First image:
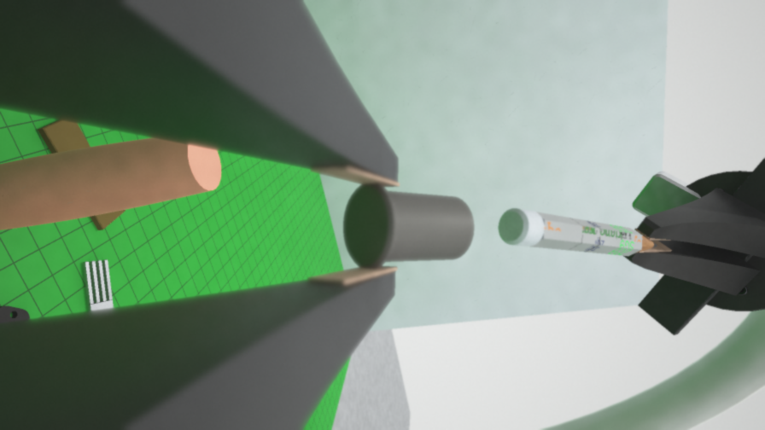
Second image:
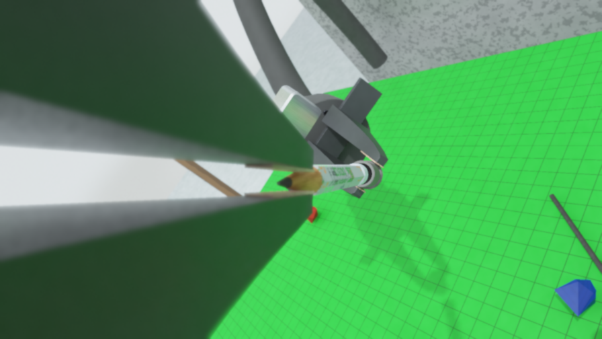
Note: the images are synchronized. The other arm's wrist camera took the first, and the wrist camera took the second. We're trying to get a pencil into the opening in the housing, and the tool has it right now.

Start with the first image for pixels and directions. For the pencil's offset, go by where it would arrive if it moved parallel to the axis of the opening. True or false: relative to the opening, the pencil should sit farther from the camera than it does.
False
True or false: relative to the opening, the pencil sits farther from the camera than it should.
True
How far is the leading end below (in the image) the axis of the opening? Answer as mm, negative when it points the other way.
-0.9
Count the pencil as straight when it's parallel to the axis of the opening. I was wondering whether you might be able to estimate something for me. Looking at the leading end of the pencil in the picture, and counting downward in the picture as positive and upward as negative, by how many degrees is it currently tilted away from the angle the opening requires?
-4°
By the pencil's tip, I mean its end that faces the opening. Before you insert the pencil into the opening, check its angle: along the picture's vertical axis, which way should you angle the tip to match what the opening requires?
Down
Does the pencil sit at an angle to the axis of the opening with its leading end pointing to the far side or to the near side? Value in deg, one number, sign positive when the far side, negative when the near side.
0
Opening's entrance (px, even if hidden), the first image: (451, 228)
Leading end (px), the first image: (510, 226)
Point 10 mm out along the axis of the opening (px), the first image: (480, 228)
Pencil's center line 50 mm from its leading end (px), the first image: (604, 238)
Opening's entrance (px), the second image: (361, 173)
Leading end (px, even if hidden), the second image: (357, 174)
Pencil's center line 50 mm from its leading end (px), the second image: (325, 178)
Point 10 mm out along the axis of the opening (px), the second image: (357, 173)
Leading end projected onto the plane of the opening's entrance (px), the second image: (366, 175)
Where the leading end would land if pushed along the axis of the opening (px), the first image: (442, 223)
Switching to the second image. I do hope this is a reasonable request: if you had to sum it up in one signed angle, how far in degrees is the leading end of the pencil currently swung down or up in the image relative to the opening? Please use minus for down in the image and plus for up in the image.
+3°
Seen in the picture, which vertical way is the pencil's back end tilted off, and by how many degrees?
Down, 3°
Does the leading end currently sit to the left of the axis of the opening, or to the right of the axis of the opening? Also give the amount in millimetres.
Right, 2.9 mm
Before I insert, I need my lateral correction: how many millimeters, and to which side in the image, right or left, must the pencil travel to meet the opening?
2.9 mm, left
